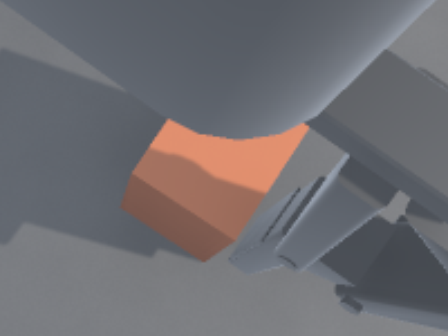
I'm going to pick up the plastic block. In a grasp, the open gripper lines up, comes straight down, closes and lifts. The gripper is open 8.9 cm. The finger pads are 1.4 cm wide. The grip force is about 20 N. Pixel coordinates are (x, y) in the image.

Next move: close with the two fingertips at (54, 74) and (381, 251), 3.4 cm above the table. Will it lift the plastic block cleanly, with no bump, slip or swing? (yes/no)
yes
